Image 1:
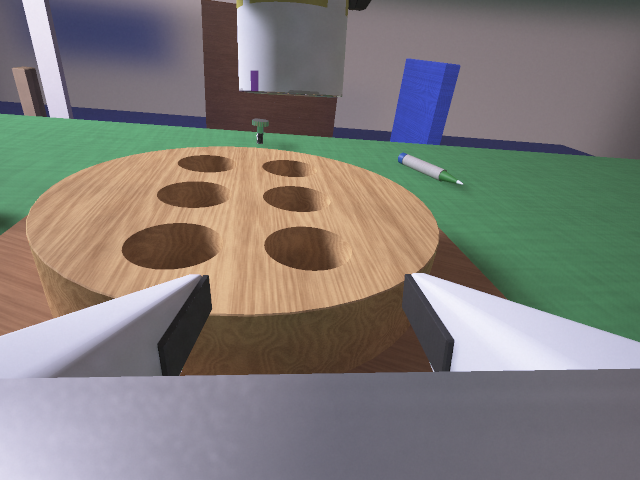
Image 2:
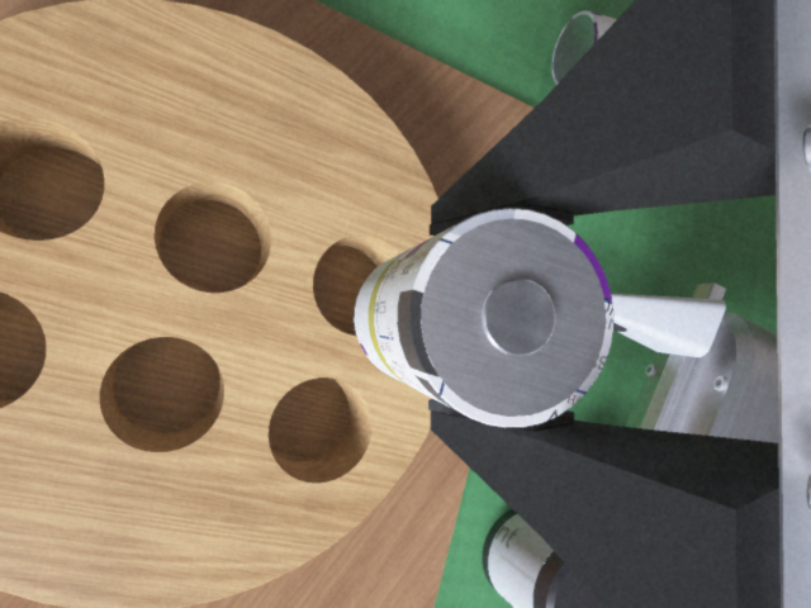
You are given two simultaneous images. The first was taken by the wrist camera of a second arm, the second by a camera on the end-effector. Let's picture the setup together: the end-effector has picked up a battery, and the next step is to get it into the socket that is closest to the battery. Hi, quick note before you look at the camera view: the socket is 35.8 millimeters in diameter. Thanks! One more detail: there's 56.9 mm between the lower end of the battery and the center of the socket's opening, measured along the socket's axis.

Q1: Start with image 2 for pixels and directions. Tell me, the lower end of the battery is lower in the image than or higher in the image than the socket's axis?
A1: Lower

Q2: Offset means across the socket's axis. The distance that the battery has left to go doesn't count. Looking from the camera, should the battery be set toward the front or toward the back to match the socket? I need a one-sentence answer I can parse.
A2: It should be set toward the back.
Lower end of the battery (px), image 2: (418, 317)
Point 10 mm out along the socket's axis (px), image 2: (371, 284)
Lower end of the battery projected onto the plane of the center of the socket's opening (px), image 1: (281, 247)
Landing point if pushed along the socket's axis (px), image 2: (357, 316)
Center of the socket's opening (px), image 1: (308, 246)
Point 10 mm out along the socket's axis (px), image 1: (310, 224)
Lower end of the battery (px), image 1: (291, 94)

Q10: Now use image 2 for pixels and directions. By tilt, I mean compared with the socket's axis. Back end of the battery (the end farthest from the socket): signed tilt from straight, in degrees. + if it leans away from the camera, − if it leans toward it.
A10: -7.9°

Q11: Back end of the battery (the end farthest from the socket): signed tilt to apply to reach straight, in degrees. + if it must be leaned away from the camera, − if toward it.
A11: 7.9°
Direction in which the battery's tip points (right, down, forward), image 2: [-0.22, 0.02, 0.98]
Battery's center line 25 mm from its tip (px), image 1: (293, 4)
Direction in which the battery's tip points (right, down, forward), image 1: [-0.05, 0.93, 0.36]
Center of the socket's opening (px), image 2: (363, 285)

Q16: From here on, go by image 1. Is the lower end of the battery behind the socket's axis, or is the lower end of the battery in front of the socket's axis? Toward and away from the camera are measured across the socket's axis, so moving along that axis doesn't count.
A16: In front

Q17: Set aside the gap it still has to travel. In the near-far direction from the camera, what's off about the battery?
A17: It's too near the camera.

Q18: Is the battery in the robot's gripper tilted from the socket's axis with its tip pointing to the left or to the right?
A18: Right

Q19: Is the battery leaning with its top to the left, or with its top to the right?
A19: Top to the left
